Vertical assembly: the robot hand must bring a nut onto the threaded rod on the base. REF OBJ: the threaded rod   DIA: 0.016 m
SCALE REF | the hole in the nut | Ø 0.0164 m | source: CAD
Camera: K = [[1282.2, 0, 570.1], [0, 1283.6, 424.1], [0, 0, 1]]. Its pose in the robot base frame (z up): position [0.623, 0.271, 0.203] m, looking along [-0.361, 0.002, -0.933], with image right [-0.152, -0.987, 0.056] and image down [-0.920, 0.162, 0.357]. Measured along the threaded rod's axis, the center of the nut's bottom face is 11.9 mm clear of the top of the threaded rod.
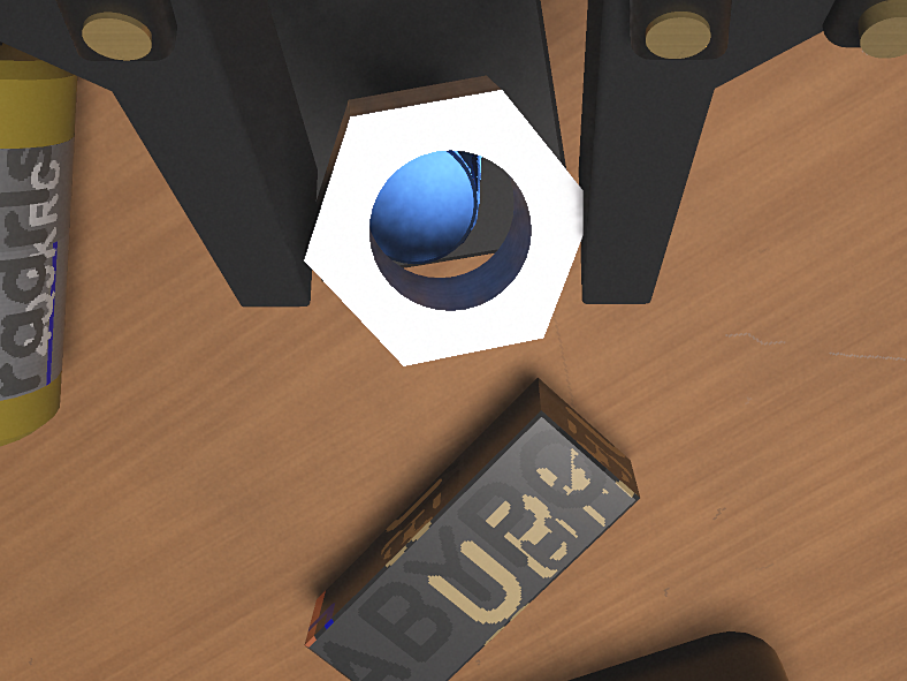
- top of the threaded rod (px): (412, 201)
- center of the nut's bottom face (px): (440, 205)
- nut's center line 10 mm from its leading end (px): (448, 224)
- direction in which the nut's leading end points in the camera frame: [-0.17, -0.36, 0.92]
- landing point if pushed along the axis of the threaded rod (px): (444, 185)
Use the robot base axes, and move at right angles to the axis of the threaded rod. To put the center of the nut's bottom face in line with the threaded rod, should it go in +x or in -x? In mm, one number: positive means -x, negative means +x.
1.3
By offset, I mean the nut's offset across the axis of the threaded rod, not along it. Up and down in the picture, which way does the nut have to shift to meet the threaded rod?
Down
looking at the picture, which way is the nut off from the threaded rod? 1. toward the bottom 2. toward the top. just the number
2
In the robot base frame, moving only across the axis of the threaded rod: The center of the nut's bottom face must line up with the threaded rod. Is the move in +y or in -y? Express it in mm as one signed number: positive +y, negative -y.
4.1
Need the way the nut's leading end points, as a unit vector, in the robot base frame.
[0.02, 0.11, -0.99]
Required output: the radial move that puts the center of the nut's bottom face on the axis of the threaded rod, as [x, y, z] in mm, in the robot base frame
[-1.3, 4.1, 0.0]
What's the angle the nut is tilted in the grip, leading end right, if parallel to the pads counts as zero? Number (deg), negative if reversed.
-8
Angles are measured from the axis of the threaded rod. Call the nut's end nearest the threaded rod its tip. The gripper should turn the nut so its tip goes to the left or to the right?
So the tip goes to the right.
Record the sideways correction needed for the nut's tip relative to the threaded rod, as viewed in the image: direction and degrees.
Right, 7°
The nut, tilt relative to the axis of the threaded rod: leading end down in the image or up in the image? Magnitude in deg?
0°
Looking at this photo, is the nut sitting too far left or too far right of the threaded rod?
It's sitting too far right.
